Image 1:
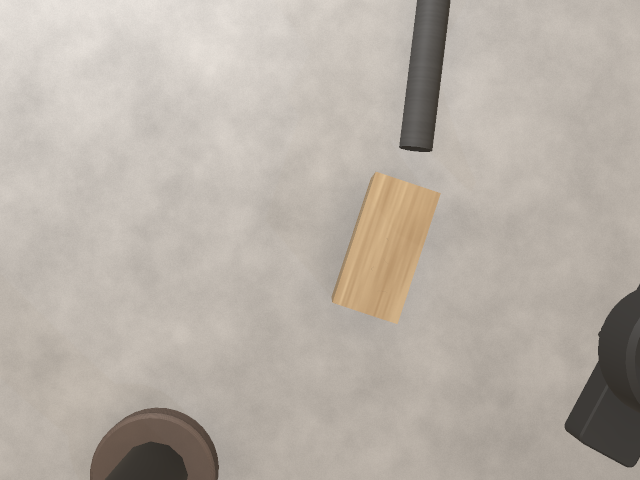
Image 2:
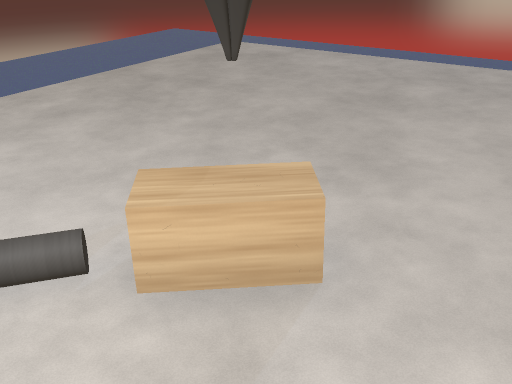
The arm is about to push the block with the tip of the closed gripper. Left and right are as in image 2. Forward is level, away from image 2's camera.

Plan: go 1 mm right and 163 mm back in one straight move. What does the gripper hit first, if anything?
Nothing
